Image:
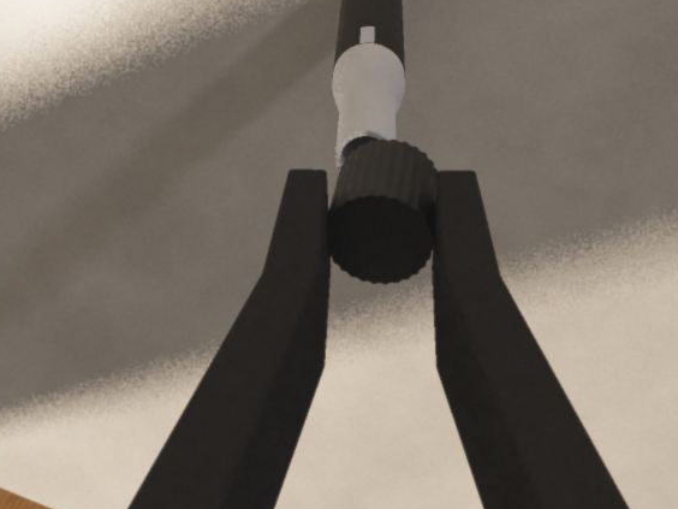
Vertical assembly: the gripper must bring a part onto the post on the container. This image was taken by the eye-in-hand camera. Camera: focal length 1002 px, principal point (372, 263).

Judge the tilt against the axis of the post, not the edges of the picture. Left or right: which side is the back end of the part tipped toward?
Left
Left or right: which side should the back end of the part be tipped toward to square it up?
Right
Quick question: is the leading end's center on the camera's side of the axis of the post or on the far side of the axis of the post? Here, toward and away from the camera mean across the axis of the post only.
camera's side
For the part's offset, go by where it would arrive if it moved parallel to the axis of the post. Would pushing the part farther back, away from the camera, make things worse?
No
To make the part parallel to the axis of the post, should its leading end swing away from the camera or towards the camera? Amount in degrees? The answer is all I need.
5° away
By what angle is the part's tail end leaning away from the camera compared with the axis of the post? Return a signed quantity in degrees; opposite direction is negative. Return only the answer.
+5
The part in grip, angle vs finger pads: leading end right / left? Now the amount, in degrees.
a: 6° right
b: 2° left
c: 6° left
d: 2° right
a
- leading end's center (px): (389, 183)
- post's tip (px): (365, 158)
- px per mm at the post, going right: 5.8
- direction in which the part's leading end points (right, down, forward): [0.12, -0.61, 0.79]
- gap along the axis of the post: 15 mm
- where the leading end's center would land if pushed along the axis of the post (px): (389, 140)
